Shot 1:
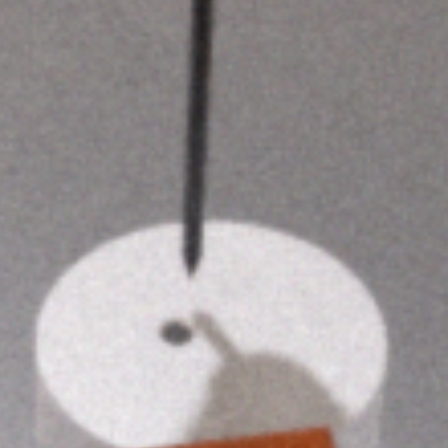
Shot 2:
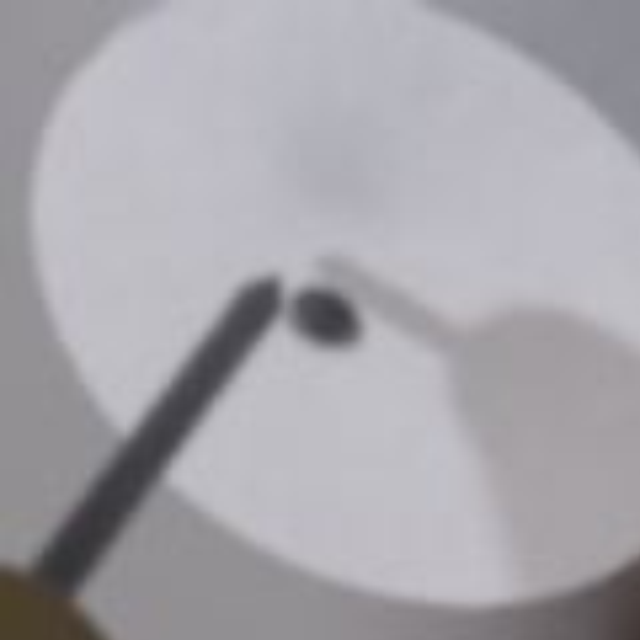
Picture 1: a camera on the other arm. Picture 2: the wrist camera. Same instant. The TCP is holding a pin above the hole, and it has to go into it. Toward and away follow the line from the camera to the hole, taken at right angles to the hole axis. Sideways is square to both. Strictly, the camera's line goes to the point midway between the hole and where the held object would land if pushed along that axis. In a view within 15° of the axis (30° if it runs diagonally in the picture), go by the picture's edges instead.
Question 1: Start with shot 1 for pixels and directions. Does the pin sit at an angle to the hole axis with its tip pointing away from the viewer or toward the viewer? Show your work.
If it were straight, the pin would be seen about 46° from end-on
It's seen about 48° from end-on
Its back end leans 48 - 46 = 2° away from the viewer, so its tip points toward the viewer
Answer: Toward
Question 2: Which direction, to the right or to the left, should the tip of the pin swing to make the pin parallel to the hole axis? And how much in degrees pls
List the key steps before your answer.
Tip at (190, 279)
20 mm back along its center line: (197, 113)
If it were straight, that would be at (195, 118)
The difference has a component of 2.5 px to the right
At about 11.13 px/mm, that's 2.5 / 11.13 = 0.2 mm
Its back end leans asin(0.2 / 20) = 1° that way, so its tip points to the left
Answer: 1° right
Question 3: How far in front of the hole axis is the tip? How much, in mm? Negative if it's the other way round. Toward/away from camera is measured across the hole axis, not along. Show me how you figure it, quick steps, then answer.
Shot 1: tip at (190, 279), hole at (176, 331)
Shot 2: tip at (278, 276), hole at (324, 321)
Let g be the gap along the axis, d the offset away from shot 1's camera, and s the offset to the right in shot 1
s ≈ 1.2 mm
In shot 1 it looks 5.0 mm out along the axis: 0.71 g + 0.7 d = 5.0
In shot 2 it looks -0.7 mm out along the axis: 0.52 g - 0.41 d - 0.75 s = -0.7
Solving: g = 3.3 mm, d = 3.8 mm
Answer: -3.8
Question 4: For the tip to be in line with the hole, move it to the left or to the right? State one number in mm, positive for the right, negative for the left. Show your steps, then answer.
Tip at (190, 279), hole at (176, 331)
Gap along the axis ≈ 3.4 mm
Pushed straight in, it lands at (190, 304)
Its miss has a component of 12.6 px to the right
Scale that way ≈ 10.55 px/mm
Offset = 12.6 / 10.55 = 1.2 mm
Answer: -1.2
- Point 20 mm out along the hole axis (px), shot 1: (180, 173)
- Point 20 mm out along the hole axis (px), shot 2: (208, 514)
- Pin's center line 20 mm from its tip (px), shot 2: (145, 456)
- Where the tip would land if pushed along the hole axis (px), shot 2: (297, 247)
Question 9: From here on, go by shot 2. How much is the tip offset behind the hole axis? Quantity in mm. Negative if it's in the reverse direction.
-2.8
